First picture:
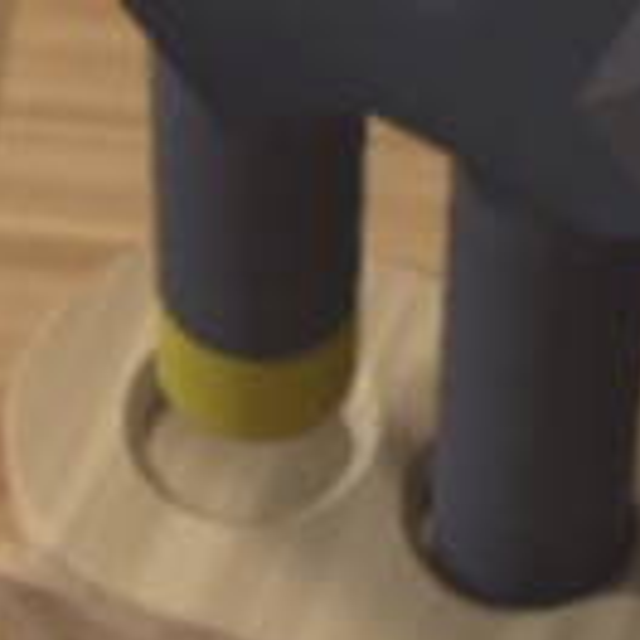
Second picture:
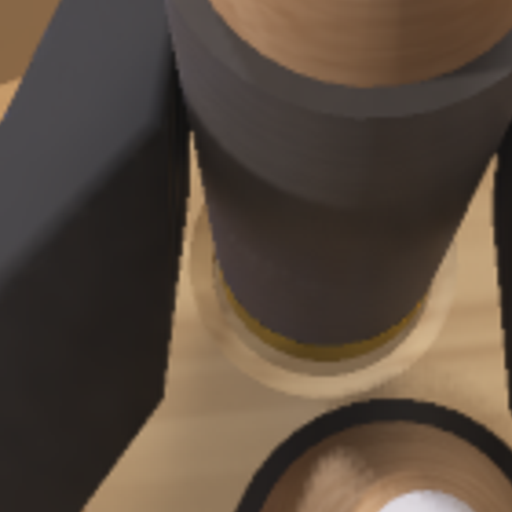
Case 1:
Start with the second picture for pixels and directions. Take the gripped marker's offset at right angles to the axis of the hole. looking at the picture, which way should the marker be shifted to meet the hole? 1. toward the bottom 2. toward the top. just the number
2
